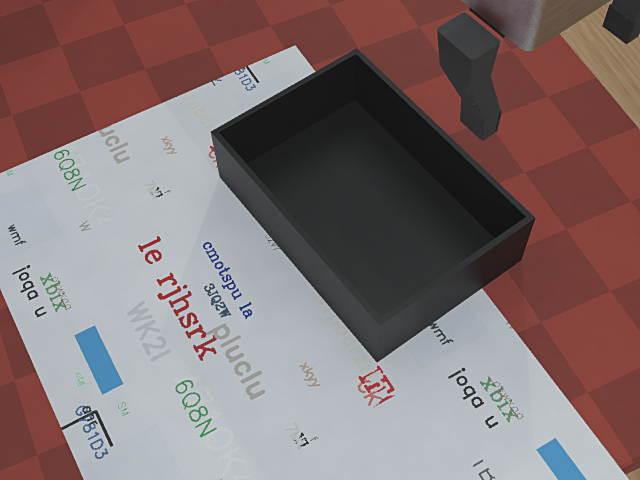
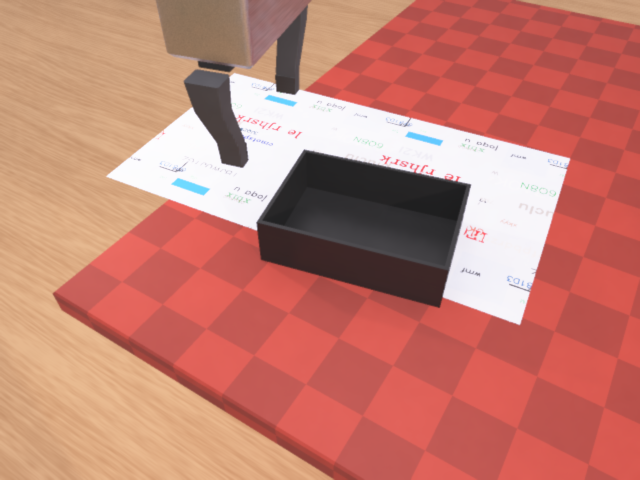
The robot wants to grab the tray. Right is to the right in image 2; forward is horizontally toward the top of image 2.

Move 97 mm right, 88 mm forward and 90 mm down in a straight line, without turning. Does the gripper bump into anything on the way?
No.
